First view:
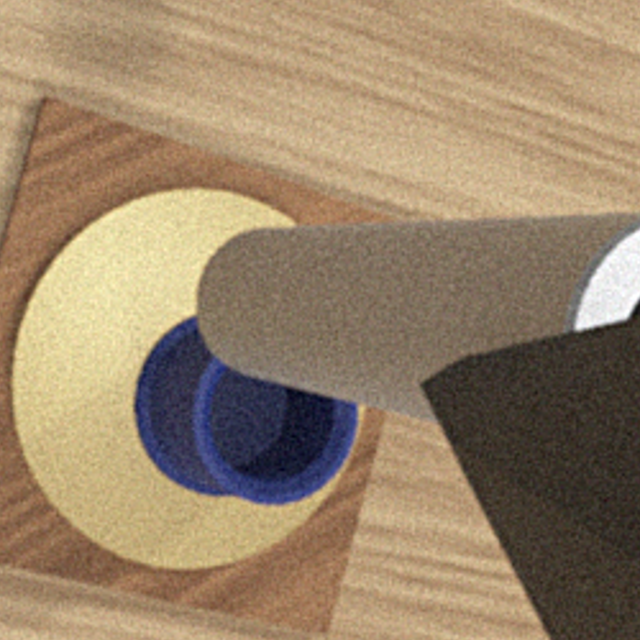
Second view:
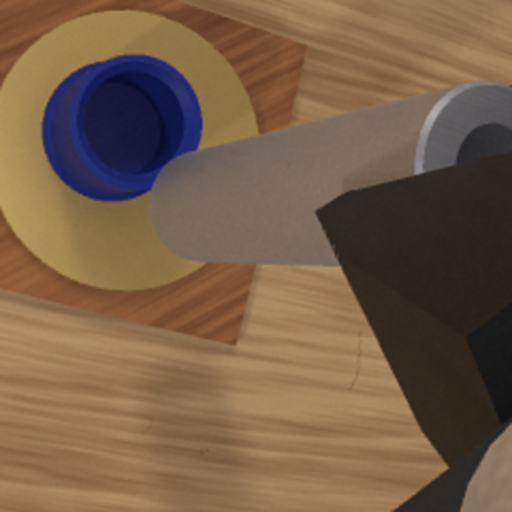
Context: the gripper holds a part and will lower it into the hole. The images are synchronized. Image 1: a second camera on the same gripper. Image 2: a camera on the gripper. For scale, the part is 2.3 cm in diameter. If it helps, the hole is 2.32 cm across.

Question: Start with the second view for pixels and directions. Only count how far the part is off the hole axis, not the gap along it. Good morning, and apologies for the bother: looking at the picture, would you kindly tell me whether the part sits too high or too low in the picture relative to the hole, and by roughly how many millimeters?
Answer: Too low, by 20.5 mm
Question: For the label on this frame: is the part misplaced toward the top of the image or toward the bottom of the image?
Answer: Bottom
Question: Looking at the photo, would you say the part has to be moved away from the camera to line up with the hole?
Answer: No
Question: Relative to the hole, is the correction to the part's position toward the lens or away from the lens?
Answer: Toward the lens
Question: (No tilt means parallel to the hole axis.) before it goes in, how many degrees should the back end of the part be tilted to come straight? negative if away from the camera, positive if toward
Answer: +3°
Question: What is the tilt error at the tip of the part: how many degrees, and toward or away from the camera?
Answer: 3° toward the camera
